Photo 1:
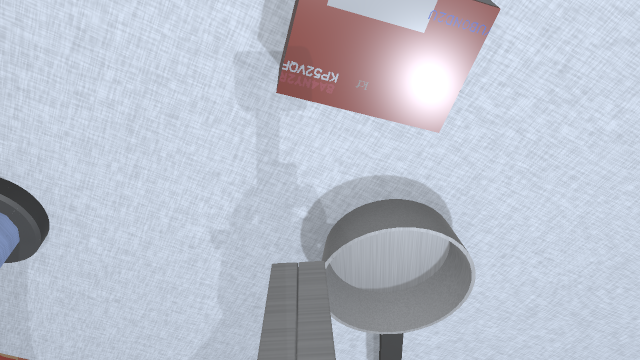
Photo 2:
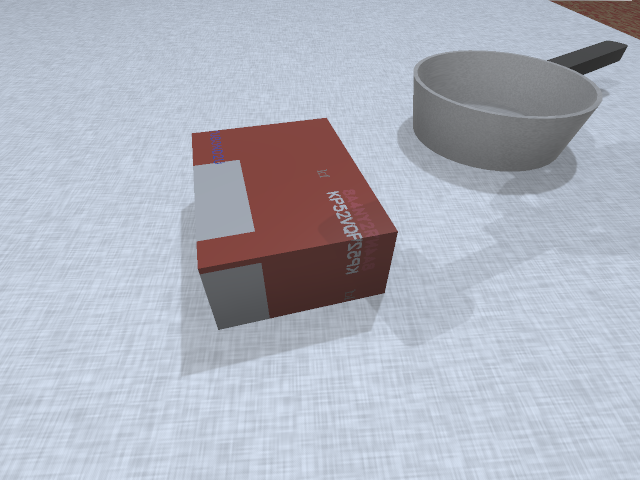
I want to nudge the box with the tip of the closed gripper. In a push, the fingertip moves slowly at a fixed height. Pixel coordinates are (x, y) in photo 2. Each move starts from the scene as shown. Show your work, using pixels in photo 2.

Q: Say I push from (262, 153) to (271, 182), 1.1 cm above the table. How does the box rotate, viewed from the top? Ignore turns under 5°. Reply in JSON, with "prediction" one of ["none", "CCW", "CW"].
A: Center of mass: (280, 207)
The line of the push goes through the center of mass.
That leaves almost no lever to turn it.
Answer: {"prediction": "none"}

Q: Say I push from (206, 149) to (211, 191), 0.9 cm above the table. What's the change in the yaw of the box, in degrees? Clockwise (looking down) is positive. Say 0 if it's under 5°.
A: Center of mass: (280, 207)
Looking along the push, its line passes 4.0 cm right of the center of mass.
Pushing on the right turns it counterclockwise.
Answer: -11

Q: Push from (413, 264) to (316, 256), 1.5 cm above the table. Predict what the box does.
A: Center of mass: (280, 207)
Looking along the push, its line passes 3.0 cm left of the center of mass.
Pushing on the left turns it clockwise.
Answer: It slides, and turns clockwise by about 25° (seen from above).

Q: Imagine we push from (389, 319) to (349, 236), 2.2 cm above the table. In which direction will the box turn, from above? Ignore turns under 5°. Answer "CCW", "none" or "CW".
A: Center of mass: (280, 207)
Looking along the push, its line passes 3.1 cm right of the center of mass.
Pushing on the right turns it counterclockwise.
Answer: CCW

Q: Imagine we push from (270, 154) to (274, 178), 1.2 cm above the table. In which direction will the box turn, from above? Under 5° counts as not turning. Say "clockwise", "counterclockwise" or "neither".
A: Center of mass: (280, 207)
The line of the push goes through the center of mass.
That leaves almost no lever to turn it.
Answer: neither
